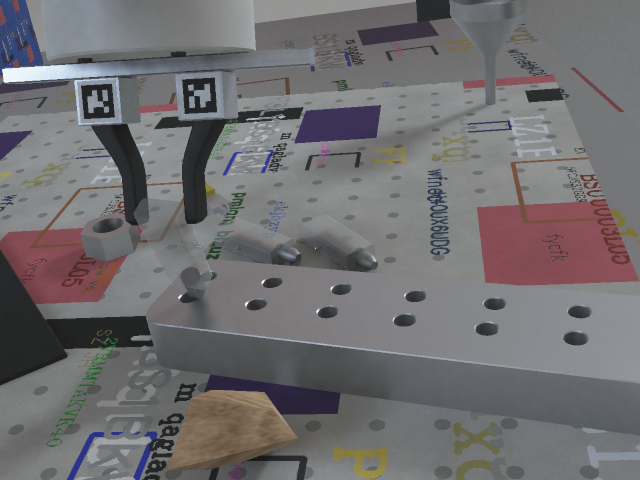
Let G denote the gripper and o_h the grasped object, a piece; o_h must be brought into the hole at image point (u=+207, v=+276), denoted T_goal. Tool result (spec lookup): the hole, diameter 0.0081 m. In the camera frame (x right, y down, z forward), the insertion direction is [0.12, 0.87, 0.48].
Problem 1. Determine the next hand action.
Tilt the piece's rear end 8° right and 19° farther from the camera, pivoting on its leading end. Move the piece 0.0049 m right and 0.0152 m farther from the camera. Then slide it straight in.
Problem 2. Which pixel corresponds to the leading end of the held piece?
(199, 294)
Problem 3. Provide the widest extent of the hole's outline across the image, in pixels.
19 px
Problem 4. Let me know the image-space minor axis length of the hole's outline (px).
9 px
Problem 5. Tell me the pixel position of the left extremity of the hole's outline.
(197, 278)
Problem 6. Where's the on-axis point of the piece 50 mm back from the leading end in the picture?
(160, 213)
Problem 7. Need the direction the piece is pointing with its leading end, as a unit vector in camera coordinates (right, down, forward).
[0.17, 0.64, 0.75]
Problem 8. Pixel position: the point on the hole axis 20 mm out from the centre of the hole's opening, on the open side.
(198, 235)
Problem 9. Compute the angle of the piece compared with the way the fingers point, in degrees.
41°
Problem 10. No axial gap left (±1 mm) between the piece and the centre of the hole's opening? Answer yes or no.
yes
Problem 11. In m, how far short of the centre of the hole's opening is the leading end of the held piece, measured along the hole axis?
0.0009 m
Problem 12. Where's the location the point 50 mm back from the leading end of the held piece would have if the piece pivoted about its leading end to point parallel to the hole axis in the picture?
(174, 185)
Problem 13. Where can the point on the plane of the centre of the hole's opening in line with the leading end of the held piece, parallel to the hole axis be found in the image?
(199, 296)
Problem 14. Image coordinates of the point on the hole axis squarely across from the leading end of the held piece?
(206, 274)
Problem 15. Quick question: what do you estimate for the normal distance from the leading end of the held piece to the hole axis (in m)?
0.0159 m
